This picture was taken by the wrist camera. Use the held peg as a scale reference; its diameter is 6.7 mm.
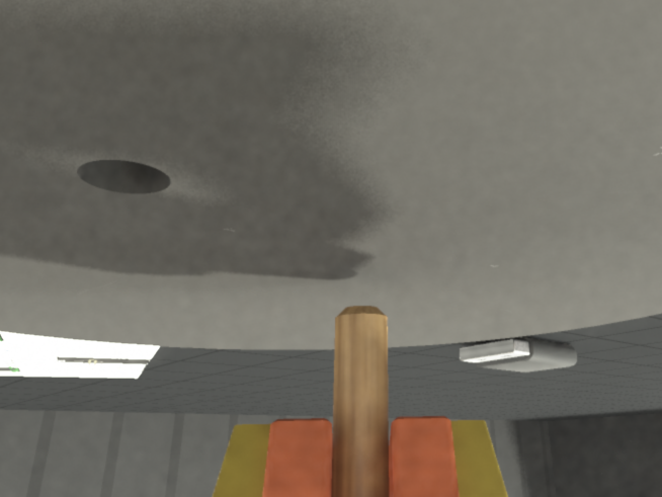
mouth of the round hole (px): (125, 177)
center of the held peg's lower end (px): (361, 308)
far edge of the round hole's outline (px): (132, 193)
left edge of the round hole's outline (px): (78, 175)
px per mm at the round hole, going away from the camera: 5.1
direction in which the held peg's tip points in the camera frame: [-0.02, -0.91, 0.42]
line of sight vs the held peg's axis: 81°
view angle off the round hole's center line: 68°
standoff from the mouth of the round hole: 4.2 mm
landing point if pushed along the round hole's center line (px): (361, 276)
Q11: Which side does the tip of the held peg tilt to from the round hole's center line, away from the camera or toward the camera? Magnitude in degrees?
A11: toward, 2°
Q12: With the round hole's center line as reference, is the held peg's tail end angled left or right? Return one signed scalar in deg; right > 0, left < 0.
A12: 0
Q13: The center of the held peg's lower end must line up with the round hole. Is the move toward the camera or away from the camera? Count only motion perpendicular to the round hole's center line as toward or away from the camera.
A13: toward
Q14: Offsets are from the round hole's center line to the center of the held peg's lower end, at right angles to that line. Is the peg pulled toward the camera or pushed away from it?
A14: pushed
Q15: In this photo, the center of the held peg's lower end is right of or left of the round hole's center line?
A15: right
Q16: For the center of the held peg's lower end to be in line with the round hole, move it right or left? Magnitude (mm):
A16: left, 24.5 mm
